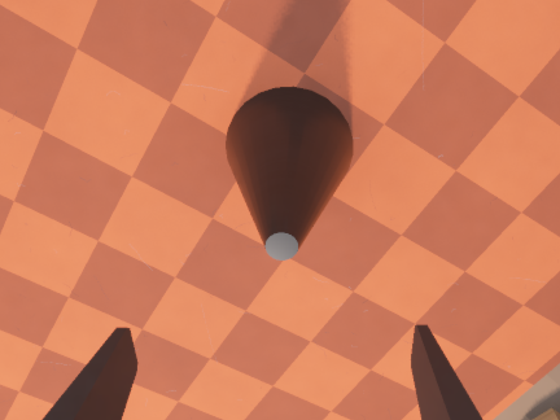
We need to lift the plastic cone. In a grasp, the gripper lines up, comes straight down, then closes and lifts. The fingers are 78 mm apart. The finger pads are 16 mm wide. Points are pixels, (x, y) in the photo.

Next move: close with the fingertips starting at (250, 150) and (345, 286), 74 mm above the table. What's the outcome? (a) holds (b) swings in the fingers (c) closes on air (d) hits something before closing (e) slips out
a
